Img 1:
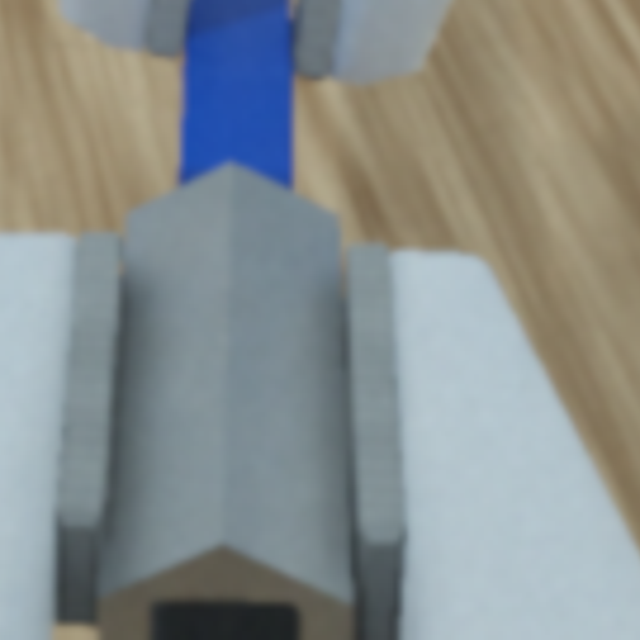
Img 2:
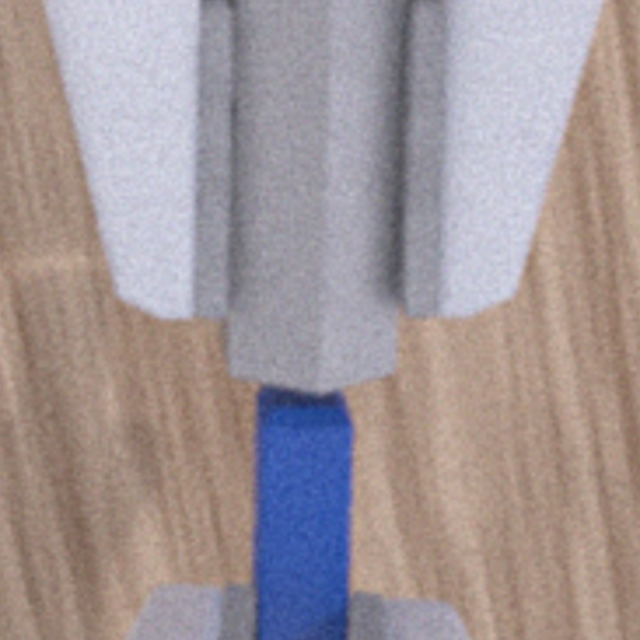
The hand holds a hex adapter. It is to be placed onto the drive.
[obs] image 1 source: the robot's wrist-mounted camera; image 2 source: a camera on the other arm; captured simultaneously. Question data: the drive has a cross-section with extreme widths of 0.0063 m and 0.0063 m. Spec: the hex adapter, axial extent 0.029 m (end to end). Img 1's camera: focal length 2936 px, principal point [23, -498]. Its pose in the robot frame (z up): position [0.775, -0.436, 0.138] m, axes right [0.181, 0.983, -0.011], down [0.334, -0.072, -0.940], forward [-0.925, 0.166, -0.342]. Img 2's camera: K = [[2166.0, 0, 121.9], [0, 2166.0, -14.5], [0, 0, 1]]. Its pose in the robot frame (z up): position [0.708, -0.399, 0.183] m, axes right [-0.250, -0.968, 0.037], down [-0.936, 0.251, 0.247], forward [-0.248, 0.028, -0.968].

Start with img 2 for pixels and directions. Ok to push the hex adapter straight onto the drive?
Not yet. Twist the hex adapter 3° clockwise, as seen from its rear end. Then guide it straight on.
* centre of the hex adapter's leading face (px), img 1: [234, 261]
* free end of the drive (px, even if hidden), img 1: [234, 230]
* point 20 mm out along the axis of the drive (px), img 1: [230, 480]
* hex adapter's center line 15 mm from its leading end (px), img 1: [230, 446]
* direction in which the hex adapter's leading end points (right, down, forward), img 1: [0.08, -0.37, 0.93]
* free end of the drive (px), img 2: [304, 395]
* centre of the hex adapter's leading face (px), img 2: [305, 359]
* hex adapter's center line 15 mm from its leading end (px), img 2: [310, 150]
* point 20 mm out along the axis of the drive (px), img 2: [310, 116]
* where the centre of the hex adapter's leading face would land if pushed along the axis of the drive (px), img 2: [304, 394]
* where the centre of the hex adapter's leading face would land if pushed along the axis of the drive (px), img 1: [234, 231]
